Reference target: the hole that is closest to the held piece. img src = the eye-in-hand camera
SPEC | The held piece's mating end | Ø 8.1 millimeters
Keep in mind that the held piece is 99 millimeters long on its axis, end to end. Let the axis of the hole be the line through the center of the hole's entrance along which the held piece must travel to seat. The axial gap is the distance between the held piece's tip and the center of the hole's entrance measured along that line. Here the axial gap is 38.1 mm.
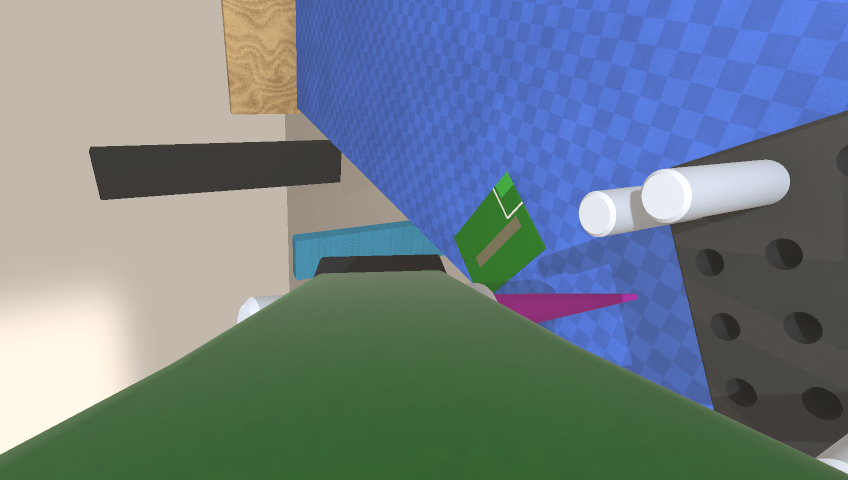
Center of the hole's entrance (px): [709, 262]
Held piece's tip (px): [635, 296]
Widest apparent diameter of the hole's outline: 30 px
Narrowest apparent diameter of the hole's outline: 26 px
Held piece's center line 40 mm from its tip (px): [533, 308]
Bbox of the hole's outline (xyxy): [695, 248, 724, 276]
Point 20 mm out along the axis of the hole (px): [668, 273]
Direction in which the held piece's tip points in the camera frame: [0.82, 0.01, 0.57]
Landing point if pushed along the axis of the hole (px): [717, 273]
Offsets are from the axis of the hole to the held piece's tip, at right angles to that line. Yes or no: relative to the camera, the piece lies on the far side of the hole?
No
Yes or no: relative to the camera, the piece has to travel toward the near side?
No
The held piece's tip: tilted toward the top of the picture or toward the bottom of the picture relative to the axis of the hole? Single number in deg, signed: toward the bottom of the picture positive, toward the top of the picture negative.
5
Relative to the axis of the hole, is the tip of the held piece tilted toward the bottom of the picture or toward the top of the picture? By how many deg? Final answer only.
Down, 5°
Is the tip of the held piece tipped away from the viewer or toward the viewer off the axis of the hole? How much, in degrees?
Away, 9°
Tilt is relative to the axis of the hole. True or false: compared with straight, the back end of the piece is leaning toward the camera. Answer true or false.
true
